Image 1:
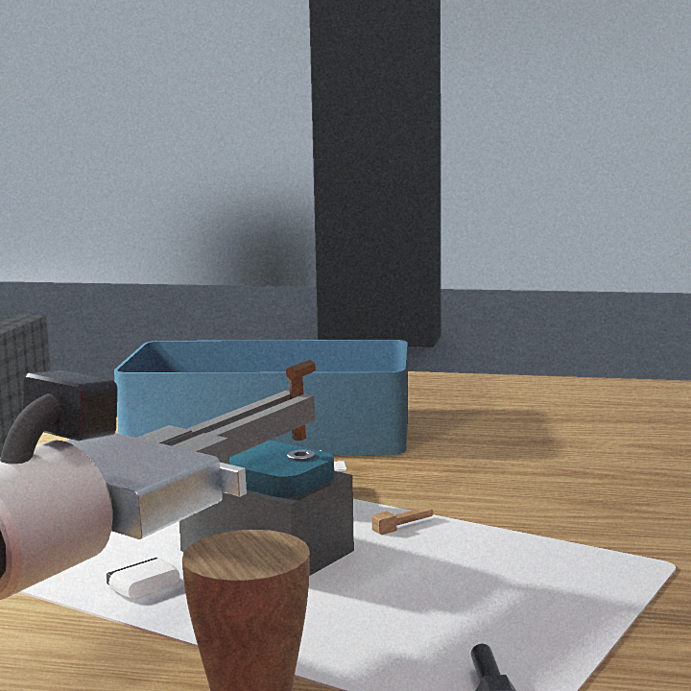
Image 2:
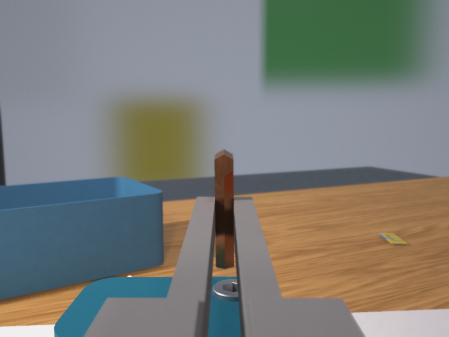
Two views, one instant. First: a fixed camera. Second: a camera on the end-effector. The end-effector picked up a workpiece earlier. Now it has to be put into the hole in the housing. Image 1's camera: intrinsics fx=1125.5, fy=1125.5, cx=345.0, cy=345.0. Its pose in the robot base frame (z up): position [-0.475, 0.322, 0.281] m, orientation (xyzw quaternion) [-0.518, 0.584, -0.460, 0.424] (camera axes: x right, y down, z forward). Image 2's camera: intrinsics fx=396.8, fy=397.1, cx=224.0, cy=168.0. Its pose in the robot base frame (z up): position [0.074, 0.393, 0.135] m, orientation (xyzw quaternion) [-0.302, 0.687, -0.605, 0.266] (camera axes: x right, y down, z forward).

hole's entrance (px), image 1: [301, 453]
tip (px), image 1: [299, 439]
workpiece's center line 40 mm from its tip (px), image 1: [295, 376]
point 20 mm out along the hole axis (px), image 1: [300, 422]
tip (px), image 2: [224, 265]
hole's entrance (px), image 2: [233, 286]
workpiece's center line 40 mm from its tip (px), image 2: [224, 171]
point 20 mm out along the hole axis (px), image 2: [233, 240]
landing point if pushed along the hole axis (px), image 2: [224, 284]
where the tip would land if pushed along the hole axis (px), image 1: [299, 451]
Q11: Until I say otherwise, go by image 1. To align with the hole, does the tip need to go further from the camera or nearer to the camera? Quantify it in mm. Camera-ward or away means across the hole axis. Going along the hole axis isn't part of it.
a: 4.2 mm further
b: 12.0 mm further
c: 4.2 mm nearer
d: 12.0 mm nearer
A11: c
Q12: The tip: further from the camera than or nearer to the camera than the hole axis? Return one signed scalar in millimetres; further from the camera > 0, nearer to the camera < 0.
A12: 4.2
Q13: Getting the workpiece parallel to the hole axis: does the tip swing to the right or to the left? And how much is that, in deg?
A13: left, 1°
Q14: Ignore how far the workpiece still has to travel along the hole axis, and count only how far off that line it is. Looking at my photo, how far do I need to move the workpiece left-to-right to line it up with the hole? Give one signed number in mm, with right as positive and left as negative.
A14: +0.9 mm
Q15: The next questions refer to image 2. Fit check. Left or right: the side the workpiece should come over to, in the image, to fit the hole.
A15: Right
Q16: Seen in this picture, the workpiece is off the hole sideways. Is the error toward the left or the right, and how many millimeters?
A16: Toward the left, 3.4 mm
